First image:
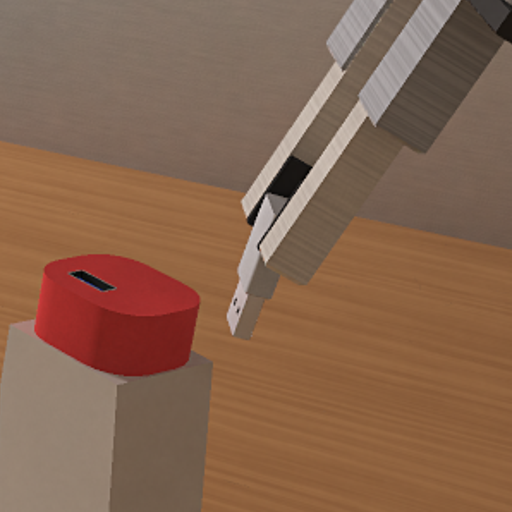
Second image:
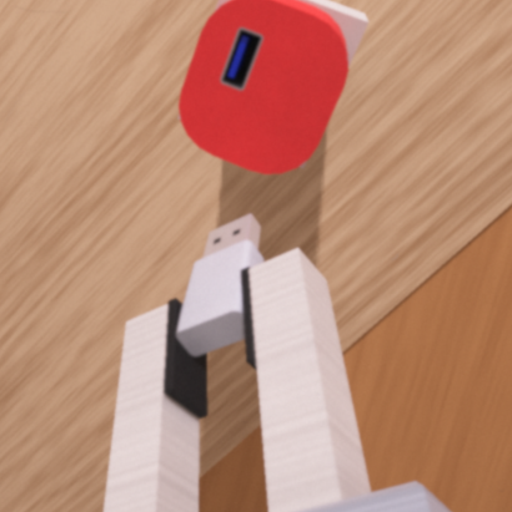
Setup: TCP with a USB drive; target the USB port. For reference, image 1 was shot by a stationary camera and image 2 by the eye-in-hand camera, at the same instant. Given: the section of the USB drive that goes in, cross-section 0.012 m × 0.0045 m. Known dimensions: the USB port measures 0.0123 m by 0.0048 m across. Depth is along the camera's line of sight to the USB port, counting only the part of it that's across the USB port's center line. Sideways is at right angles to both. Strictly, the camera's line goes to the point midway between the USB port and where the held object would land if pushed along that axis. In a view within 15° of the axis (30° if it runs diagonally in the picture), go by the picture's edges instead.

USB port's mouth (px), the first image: (92,280)
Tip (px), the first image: (237,328)
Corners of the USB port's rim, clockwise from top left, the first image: (68,273), (82,270), (115,288), (102,291)
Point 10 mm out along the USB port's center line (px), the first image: (98,244)
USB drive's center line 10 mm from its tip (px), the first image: (251,292)
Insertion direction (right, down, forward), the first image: [-0.16, 0.90, 0.40]
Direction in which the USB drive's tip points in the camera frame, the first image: [-0.29, 0.86, 0.41]
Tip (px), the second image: (234,229)
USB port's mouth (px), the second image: (241,59)
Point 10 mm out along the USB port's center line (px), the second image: (234,68)
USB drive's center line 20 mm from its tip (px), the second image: (224,285)
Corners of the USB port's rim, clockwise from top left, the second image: (240,28), (261,36), (241,88), (221,81)
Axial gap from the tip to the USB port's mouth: 0.6 mm
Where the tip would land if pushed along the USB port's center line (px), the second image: (235,228)
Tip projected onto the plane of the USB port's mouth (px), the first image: (237,331)
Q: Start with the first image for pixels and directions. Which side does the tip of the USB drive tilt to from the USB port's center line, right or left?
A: Left
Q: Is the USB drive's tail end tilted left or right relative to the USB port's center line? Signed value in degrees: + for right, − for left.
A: 8
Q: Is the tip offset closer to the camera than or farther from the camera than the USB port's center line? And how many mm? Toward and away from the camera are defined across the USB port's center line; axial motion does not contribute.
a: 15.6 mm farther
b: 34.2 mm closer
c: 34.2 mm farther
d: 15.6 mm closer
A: d
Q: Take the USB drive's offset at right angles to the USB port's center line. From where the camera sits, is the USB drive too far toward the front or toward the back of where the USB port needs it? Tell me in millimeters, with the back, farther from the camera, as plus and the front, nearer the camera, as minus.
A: -15.6 mm
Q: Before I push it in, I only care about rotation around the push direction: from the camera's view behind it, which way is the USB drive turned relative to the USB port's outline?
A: Clockwise
